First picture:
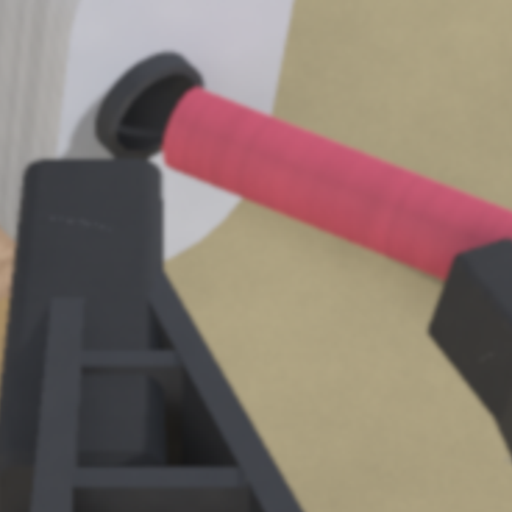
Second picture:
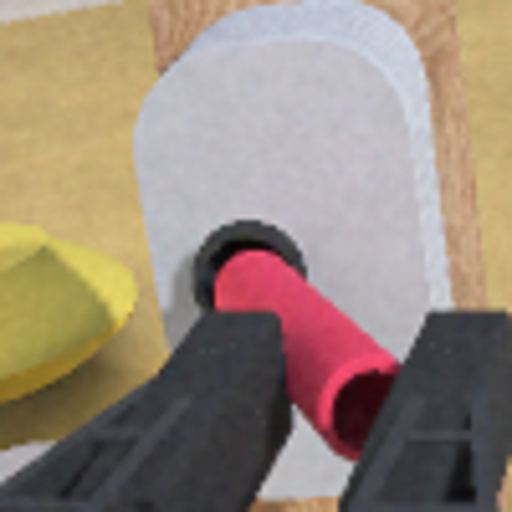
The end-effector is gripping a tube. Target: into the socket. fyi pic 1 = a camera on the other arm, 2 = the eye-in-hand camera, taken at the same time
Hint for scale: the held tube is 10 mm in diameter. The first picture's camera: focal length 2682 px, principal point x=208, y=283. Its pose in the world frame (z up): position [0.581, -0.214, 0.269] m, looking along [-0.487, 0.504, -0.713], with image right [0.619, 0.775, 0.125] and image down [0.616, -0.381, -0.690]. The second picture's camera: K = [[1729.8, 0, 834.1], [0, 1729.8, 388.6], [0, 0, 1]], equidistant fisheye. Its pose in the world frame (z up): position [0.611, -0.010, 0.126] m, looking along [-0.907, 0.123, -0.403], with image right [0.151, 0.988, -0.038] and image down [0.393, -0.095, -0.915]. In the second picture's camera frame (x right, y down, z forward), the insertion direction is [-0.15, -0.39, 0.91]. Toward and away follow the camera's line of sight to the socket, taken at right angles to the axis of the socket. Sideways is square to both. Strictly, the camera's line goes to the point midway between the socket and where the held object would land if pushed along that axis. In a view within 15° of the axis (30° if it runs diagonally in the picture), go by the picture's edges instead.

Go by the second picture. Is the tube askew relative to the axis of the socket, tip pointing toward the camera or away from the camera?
Away
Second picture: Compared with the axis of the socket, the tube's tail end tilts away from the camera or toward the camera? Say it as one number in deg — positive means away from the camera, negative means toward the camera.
-16.8
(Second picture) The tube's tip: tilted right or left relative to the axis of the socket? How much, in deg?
Left, 14.0 degrees
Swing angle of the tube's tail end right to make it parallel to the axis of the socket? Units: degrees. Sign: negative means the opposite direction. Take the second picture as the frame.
-14.0
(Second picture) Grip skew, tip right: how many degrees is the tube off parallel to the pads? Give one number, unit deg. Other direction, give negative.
-28.1
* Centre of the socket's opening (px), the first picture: x=156, y=114
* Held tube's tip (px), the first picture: x=184, y=128
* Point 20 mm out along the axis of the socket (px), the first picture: x=265, y=218
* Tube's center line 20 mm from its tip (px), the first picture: x=337, y=189
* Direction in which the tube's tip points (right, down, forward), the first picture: [-0.86, -0.37, 0.35]
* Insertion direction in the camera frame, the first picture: [-0.62, -0.62, 0.49]
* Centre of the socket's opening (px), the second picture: x=247, y=282
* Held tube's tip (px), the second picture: x=255, y=292
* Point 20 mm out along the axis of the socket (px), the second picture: x=217, y=343
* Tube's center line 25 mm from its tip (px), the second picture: x=297, y=336
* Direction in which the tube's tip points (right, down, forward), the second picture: [-0.49, -0.24, 0.84]
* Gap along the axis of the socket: 3.4 mm
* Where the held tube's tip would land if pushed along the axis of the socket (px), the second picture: x=259, y=282
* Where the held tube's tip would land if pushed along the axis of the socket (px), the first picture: x=167, y=111
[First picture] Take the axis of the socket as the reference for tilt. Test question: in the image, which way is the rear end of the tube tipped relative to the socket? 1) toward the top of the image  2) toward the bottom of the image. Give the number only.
1
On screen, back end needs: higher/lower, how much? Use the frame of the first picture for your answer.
Lower, 20.2°
